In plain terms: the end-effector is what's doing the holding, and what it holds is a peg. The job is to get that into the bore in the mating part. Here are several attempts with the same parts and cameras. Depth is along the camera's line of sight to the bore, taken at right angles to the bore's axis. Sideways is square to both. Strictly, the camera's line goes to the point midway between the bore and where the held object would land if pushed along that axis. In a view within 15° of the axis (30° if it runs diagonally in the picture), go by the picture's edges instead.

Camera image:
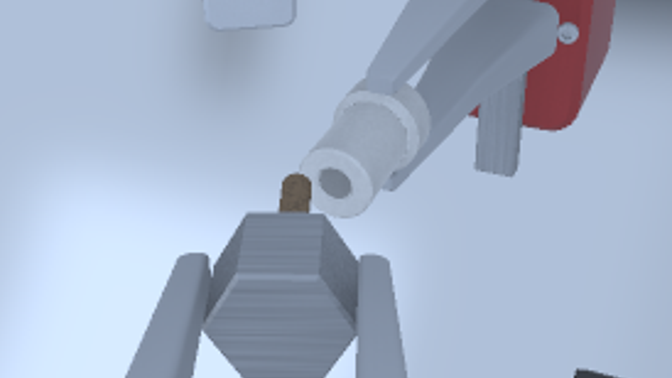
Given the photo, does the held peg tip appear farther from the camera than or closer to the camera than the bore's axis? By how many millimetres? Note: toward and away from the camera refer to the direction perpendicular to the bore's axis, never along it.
Closer, 6.2 mm

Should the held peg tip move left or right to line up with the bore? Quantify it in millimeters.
Right, 4.2 mm

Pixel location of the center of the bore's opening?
(334, 185)

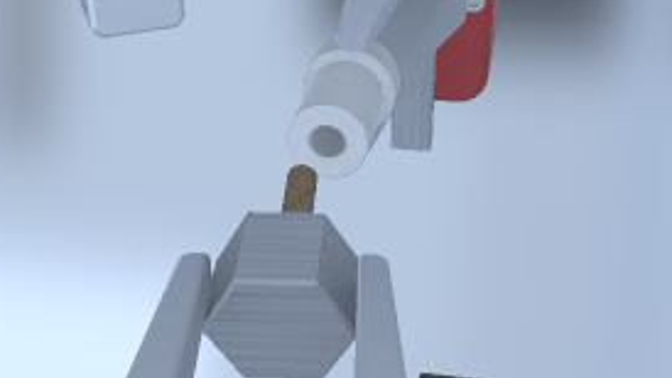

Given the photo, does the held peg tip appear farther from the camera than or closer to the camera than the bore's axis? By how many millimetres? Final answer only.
Closer, 0.5 mm

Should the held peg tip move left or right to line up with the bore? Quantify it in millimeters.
Right, 1.4 mm

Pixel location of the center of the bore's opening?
(327, 143)

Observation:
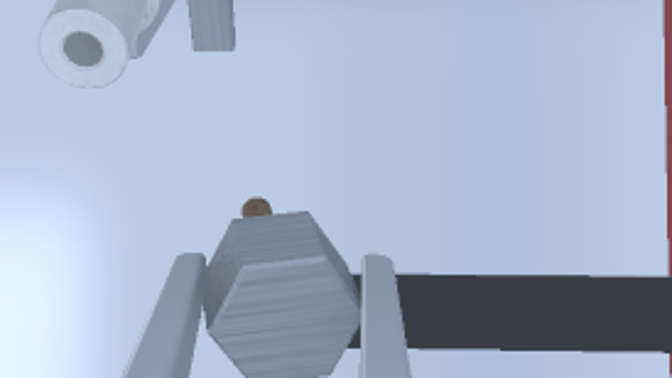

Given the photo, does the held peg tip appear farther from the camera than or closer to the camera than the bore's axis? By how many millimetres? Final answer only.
Farther, 12.8 mm

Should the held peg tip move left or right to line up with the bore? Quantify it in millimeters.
Left, 29.7 mm

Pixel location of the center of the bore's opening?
(82, 51)

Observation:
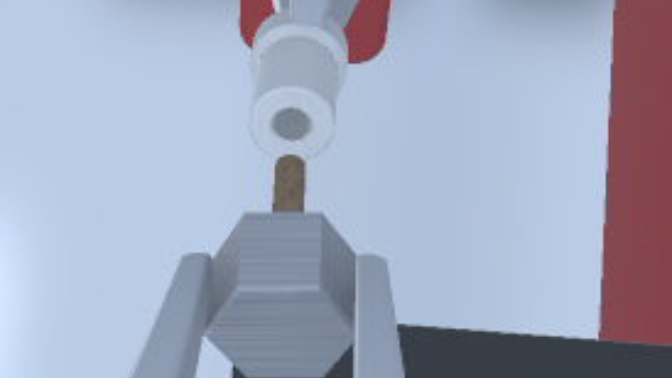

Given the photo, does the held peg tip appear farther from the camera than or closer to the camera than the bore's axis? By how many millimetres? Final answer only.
Farther, 3.1 mm

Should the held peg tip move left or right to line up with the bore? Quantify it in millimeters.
Left, 0.5 mm

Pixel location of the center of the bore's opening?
(291, 126)

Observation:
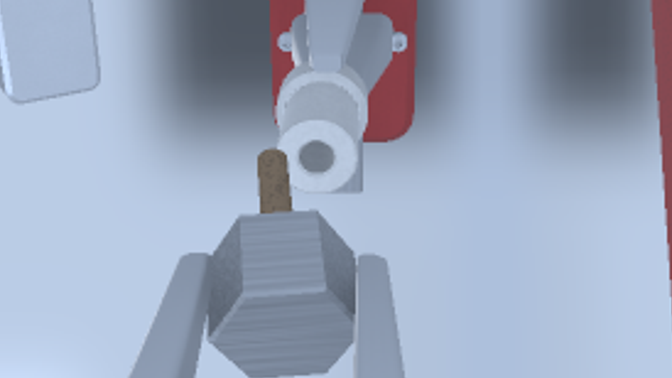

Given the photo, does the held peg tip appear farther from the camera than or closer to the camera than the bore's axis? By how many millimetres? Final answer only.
Closer, 4.7 mm

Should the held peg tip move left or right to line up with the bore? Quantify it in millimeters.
Right, 6.5 mm

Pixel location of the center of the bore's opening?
(316, 158)

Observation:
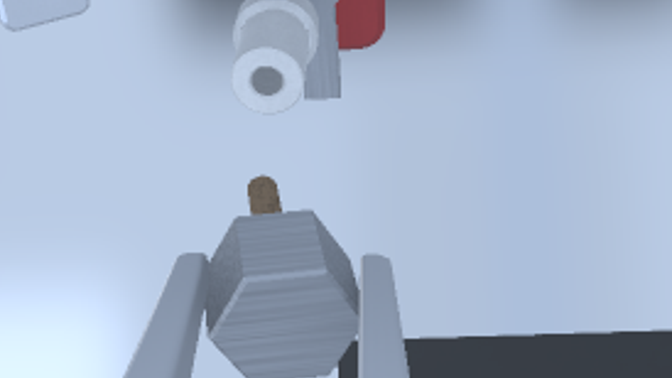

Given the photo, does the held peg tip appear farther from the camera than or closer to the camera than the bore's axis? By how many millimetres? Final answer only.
Closer, 0.6 mm

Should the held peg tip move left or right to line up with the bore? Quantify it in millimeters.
Left, 2.2 mm

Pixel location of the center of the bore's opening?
(266, 82)

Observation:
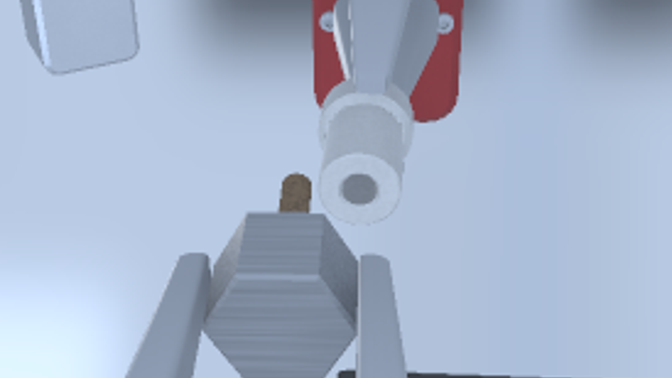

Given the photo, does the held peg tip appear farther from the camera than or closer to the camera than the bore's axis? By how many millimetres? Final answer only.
Closer, 3.5 mm

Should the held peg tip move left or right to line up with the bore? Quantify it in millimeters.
Right, 9.2 mm

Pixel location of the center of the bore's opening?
(359, 191)
